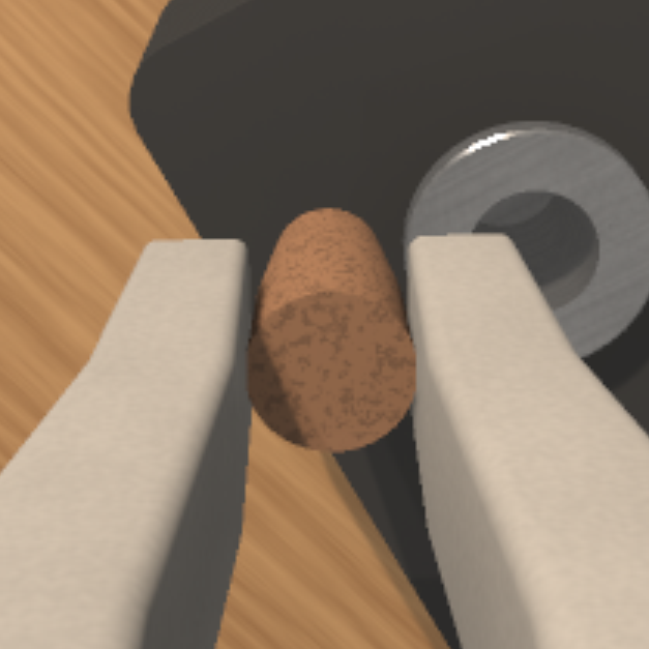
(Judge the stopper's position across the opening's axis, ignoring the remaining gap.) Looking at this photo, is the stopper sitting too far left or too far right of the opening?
It's sitting too far left.
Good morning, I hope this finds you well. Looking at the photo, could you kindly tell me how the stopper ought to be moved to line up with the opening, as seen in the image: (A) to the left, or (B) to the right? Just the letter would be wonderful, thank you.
B
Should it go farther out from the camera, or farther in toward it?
Farther out from the camera, 7 mm.
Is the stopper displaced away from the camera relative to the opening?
No
